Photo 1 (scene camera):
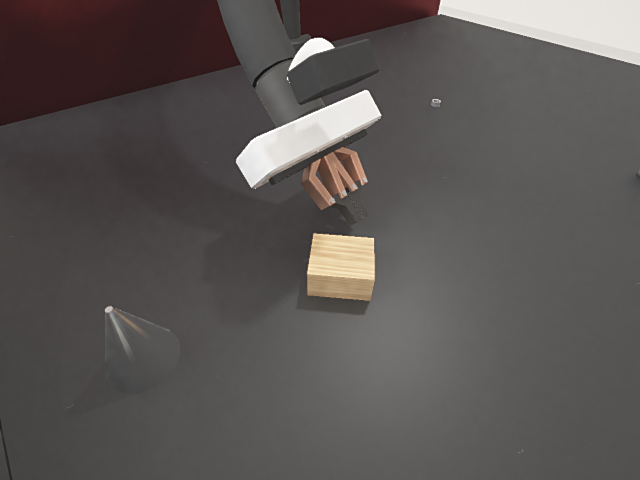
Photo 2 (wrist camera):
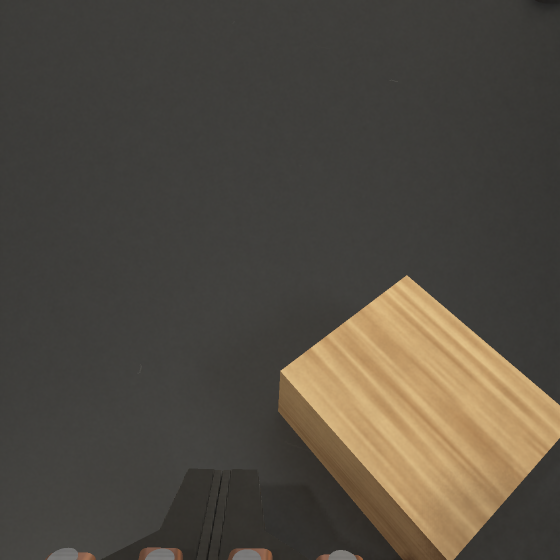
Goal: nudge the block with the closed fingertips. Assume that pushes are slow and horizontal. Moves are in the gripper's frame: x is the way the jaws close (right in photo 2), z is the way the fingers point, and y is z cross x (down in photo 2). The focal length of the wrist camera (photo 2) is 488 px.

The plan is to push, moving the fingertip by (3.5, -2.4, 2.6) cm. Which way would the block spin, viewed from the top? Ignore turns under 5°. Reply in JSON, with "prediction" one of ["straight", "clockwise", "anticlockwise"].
{"prediction": "clockwise"}

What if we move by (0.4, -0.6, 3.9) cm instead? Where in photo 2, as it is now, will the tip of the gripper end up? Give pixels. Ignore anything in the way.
(248, 390)

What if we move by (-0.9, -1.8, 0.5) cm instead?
(183, 405)
